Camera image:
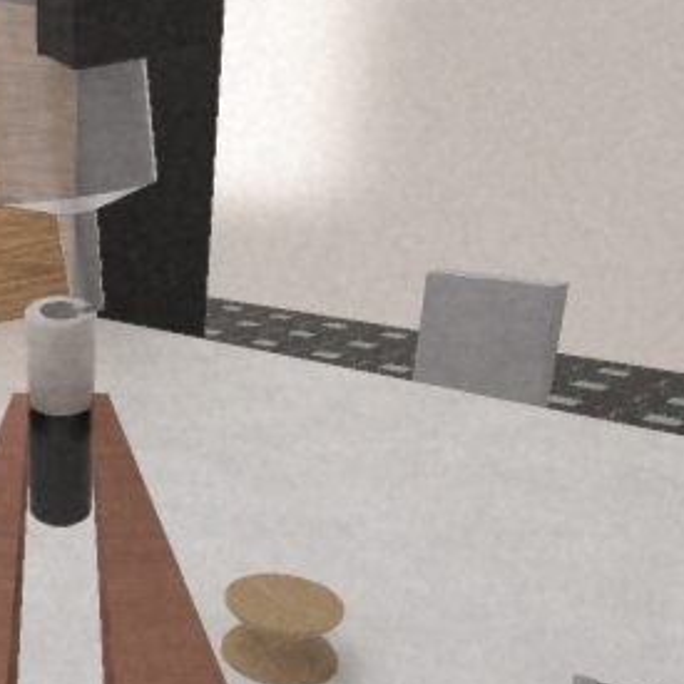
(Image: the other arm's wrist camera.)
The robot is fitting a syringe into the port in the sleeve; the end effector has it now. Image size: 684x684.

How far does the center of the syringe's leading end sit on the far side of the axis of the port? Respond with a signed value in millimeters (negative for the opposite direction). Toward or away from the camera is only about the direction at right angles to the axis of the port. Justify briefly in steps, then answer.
Tip at (88, 309), port at (60, 310)
Gap along the axis ≈ 2.0 mm
Pushed straight in, it lands at (88, 321)
Its miss has a component of 11.2 px closer to the camera
Scale that way ≈ 2.85 px/mm
Offset = 11.2 / 2.85 = 3.9 mm
Final answer: -3.9
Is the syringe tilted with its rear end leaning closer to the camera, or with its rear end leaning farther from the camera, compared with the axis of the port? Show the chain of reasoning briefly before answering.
If it were straight, the syringe would be seen about 65° from end-on
It's seen about 77° from end-on
Its rear end leans 77 - 65 = 12° farther from the camera, so its tip points closer to the camera
Final answer: Farther
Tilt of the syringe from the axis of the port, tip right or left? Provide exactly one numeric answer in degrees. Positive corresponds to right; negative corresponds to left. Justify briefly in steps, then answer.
Tip at (88, 309)
30 mm back along its center line: (61, 96)
If it were straight, that would be at (92, 99)
The difference has a component of 30.2 px left
At about 7.49 px/mm, that's 30.2 / 7.49 = 4.0 mm
Its rear end leans asin(4.0 / 30) = 8° that way, so its tip points right
Final answer: 8
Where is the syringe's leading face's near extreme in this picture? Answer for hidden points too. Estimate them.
(88, 313)
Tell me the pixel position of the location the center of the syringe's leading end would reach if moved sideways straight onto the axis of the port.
(60, 298)
